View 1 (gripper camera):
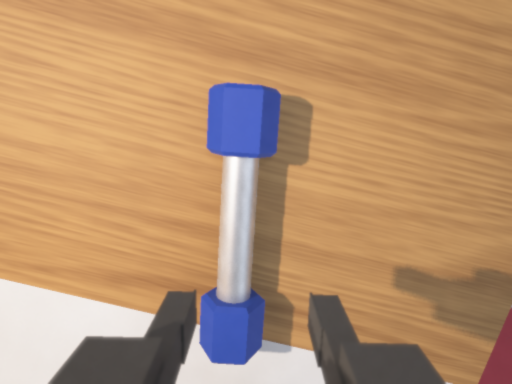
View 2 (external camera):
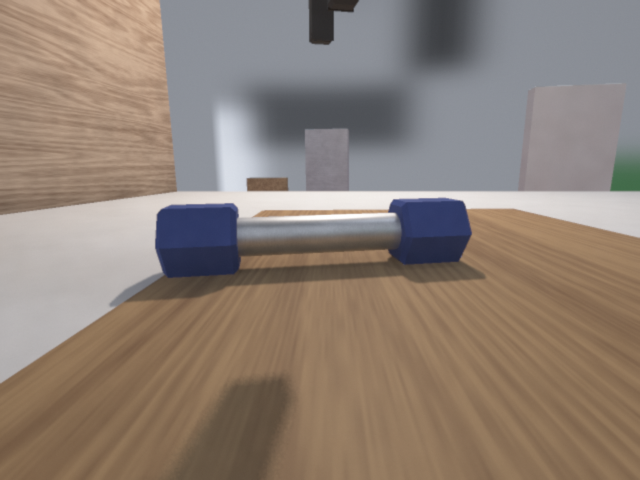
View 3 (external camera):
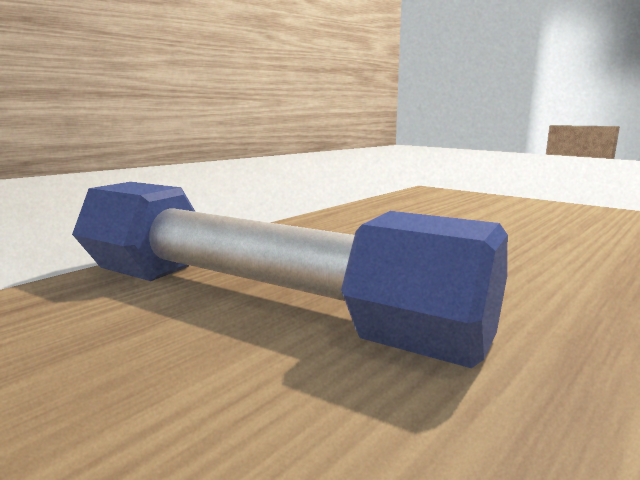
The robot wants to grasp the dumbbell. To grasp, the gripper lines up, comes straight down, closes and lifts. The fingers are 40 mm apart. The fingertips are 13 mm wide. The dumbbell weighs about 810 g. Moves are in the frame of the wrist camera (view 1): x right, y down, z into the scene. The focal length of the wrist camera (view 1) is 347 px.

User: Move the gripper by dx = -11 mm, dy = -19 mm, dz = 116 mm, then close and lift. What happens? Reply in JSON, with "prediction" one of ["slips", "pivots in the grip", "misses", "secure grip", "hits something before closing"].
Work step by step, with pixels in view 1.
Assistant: Open fingertips: (209, 223) and (266, 225)
Their height above the table: 18 mm
Way in: clear.
The fingers overlap it by 14 mm from their tips.
Width at the pads: 24 mm
Once gripped, the pads press on it head-on.
Weight: about 810 g
Center of mass: (237, 227), 2 mm horizontally from the middle of where it's gripped
The pads can hold that.
Answer: {"prediction": "secure grip"}
